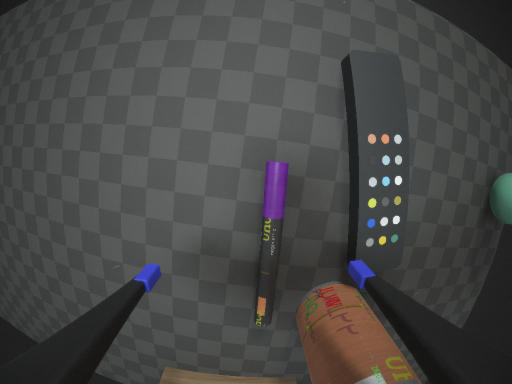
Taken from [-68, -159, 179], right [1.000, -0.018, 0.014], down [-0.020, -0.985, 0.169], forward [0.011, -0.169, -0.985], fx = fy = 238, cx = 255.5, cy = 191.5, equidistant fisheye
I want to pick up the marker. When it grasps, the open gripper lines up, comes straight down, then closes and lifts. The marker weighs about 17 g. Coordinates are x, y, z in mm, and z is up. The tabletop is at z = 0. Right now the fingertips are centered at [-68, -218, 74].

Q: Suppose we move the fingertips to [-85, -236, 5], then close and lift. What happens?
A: It's held firmly, and lifts cleanly.

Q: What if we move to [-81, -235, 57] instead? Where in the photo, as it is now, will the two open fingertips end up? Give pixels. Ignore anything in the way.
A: [154, 280] and [313, 281]

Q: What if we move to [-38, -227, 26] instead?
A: [226, 251] and [359, 245]

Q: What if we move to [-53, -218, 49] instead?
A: [198, 251] and [355, 246]

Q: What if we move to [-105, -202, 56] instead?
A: [114, 229] and [275, 230]

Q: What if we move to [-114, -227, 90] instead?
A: [81, 290] and [261, 307]

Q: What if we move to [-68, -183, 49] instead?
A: [168, 195] and [337, 192]

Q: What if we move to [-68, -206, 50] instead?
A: [171, 234] and [335, 232]

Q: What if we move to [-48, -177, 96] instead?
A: [174, 201] and [416, 196]
